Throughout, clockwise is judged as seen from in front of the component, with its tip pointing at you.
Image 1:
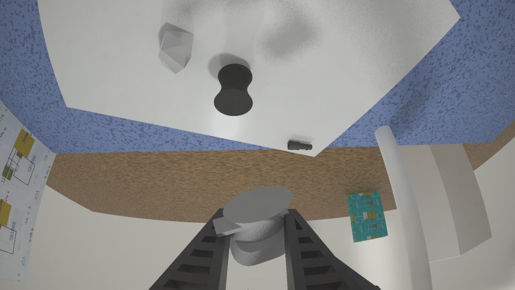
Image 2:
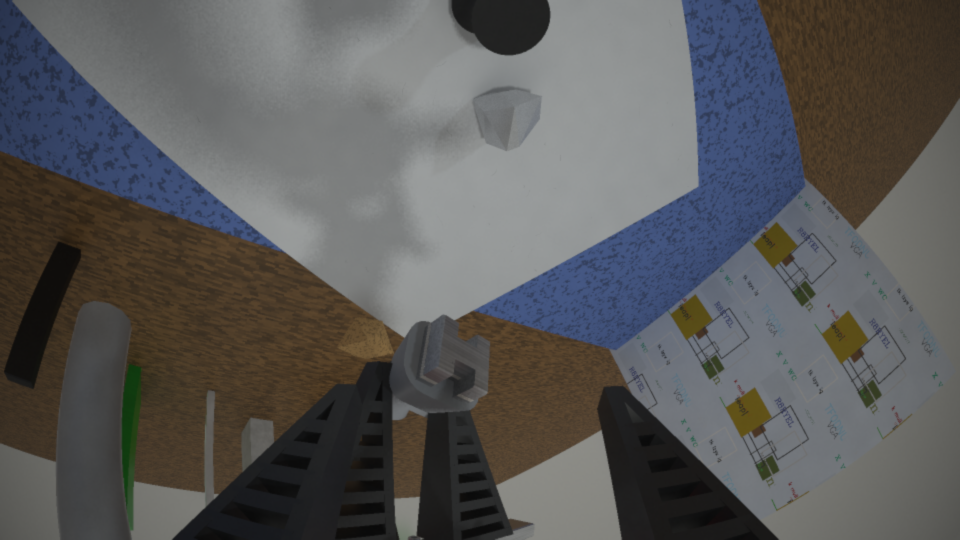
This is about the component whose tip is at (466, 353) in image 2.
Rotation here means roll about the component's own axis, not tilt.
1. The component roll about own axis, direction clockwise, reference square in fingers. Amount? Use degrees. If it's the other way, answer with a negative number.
20

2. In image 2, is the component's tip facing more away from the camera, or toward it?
Toward

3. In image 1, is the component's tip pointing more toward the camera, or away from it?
Away

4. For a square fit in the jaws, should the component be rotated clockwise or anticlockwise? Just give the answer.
Anticlockwise
